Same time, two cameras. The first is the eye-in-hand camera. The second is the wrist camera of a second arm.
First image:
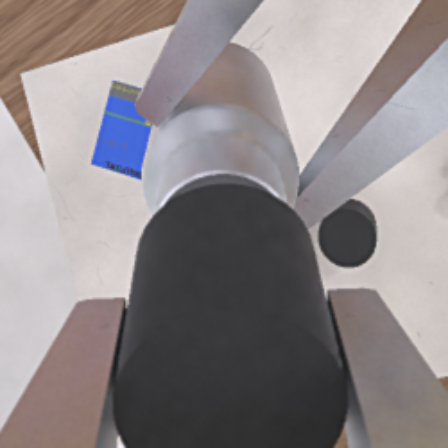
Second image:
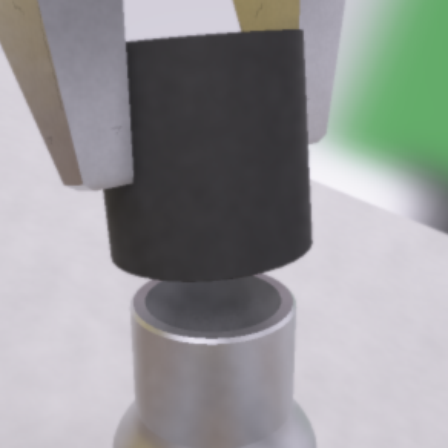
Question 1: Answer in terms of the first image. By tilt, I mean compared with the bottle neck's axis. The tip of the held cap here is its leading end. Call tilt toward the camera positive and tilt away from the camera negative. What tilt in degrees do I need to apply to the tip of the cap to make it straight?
-6°

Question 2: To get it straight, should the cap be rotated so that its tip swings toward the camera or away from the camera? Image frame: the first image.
Away from the camera

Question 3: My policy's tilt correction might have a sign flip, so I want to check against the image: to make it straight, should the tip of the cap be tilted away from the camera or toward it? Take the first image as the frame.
The tip should be tilted away from the camera.
